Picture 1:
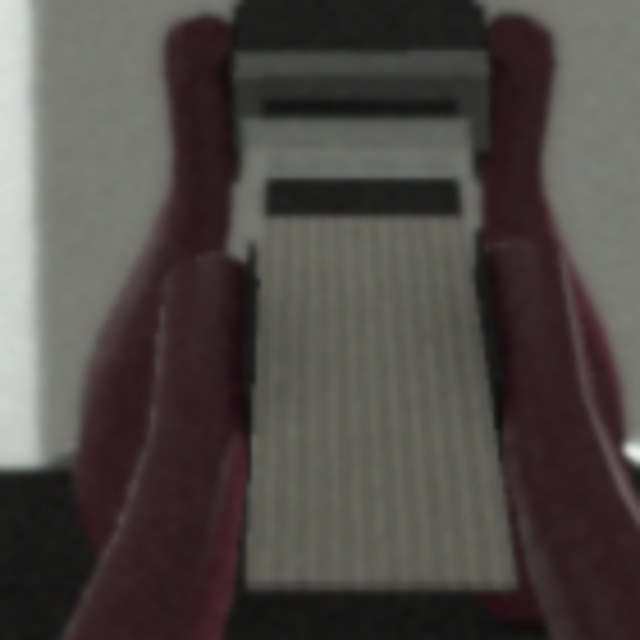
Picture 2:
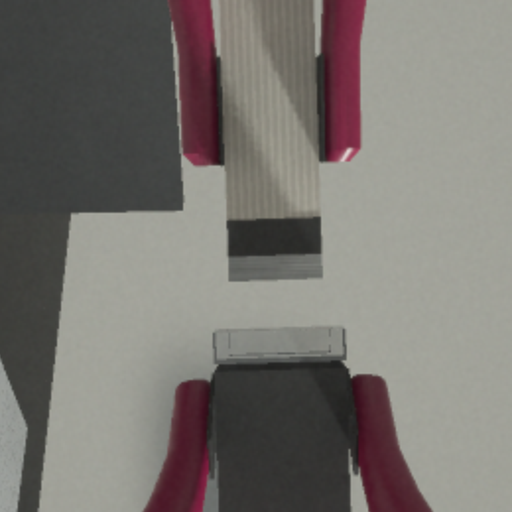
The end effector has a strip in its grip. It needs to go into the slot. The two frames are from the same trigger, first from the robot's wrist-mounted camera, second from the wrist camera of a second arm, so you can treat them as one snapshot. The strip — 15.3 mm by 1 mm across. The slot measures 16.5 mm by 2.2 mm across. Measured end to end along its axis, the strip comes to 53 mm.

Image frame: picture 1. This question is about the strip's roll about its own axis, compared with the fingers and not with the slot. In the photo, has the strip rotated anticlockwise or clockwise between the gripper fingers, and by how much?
It has rotated 3° clockwise between the fingers.
